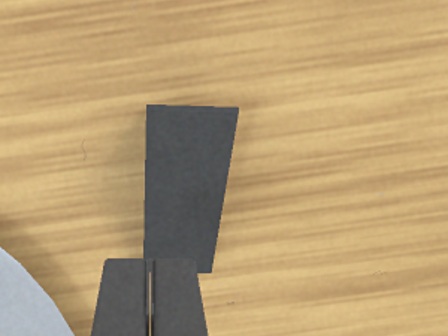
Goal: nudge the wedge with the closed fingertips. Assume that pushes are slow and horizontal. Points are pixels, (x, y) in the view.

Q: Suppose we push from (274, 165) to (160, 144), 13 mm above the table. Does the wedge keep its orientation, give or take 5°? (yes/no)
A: no
